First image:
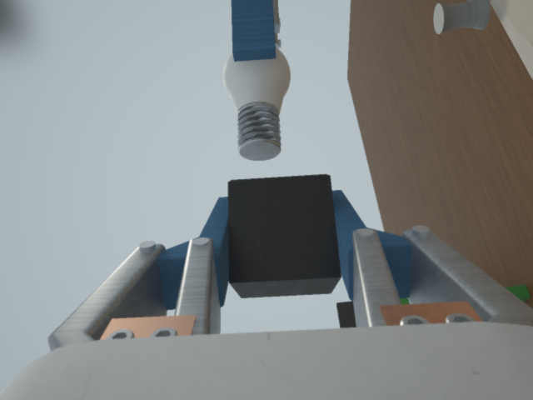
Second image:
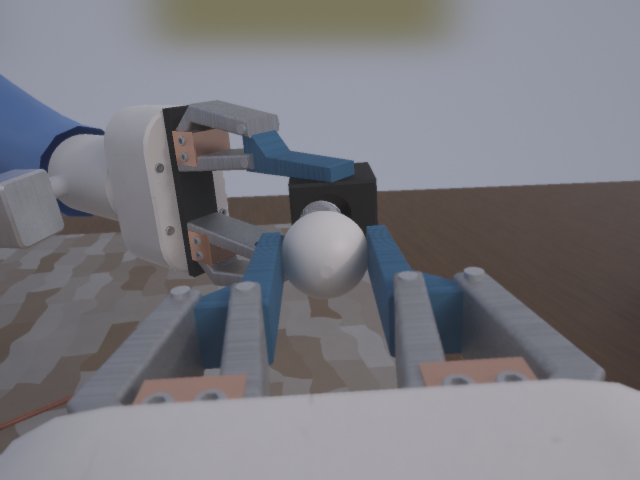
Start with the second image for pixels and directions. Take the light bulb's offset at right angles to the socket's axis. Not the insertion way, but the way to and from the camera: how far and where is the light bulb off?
2.9 mm too close to the camera
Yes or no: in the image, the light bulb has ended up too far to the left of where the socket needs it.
Yes
